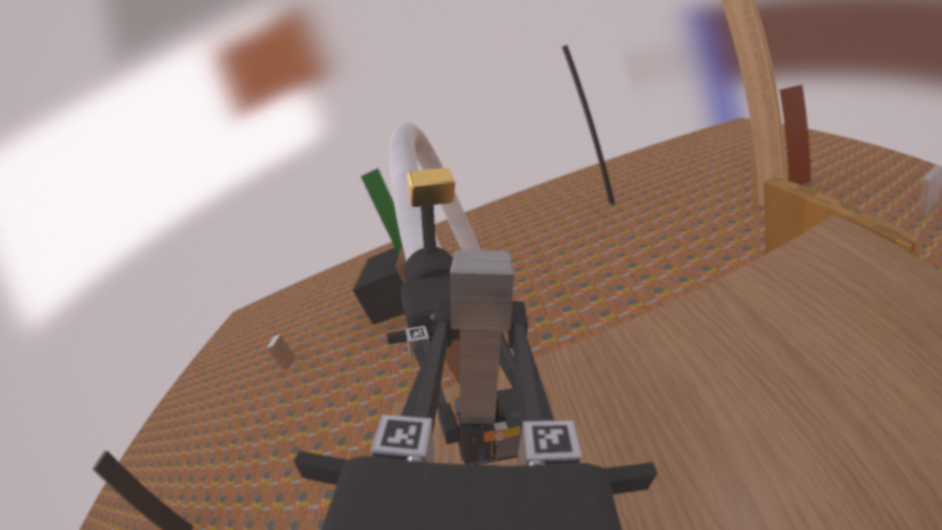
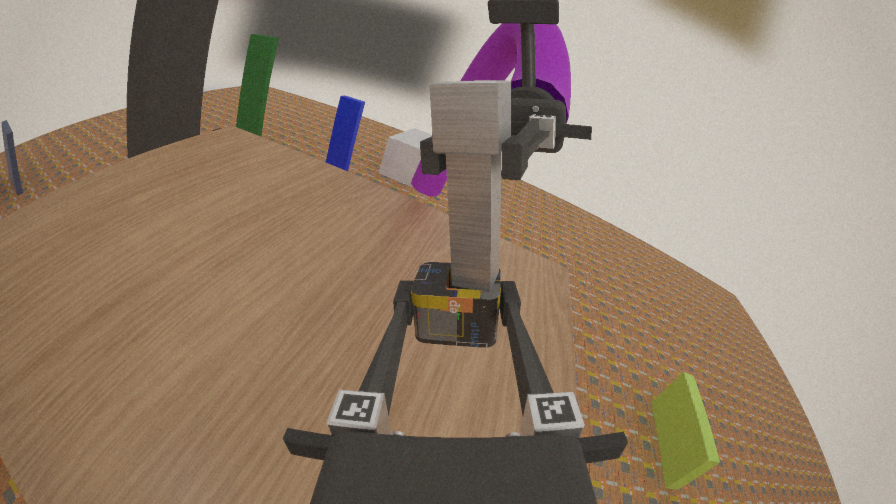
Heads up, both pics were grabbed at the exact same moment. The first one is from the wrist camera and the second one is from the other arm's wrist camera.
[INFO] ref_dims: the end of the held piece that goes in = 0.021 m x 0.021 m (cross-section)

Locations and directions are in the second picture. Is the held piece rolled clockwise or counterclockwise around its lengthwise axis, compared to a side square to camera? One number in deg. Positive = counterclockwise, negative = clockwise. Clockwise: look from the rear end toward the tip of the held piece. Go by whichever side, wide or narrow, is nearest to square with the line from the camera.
-16
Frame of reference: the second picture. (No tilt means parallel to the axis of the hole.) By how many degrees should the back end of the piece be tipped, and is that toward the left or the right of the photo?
2°, toward the right.
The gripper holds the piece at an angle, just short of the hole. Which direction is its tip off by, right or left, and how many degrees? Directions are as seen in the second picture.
Right, 2 degrees
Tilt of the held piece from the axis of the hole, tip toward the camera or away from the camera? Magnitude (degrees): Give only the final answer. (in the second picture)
1° away
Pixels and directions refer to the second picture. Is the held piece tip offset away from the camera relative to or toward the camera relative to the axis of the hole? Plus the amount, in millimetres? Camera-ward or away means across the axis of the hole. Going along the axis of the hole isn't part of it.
0.9 mm toward
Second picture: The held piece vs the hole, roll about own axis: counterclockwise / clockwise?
clockwise
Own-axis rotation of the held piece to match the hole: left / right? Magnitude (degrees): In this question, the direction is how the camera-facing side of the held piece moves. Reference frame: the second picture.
13° right
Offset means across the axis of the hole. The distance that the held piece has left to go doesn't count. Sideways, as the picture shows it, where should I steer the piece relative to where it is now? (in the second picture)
Further left
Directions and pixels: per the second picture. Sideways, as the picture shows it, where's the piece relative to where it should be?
Too far right
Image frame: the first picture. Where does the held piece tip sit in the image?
[477, 412]
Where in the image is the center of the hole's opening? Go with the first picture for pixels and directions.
[486, 412]
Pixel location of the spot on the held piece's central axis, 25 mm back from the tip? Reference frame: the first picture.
[478, 383]
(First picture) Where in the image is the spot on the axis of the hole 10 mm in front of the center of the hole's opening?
[486, 401]
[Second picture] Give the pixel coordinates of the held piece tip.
[476, 278]
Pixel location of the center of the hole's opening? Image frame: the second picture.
[466, 278]
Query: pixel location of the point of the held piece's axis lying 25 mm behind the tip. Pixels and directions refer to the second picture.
[476, 238]
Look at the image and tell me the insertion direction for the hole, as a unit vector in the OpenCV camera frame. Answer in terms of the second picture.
[0.02, 0.89, 0.46]
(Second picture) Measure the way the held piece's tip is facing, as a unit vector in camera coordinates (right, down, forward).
[0.05, 0.88, 0.48]
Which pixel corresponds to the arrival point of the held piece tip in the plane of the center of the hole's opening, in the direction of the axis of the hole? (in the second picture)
[476, 279]
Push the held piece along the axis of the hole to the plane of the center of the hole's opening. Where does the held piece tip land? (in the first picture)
[477, 412]
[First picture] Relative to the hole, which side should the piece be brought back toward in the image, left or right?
Right
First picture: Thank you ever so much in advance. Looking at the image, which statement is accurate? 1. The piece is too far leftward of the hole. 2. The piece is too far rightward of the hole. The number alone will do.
1
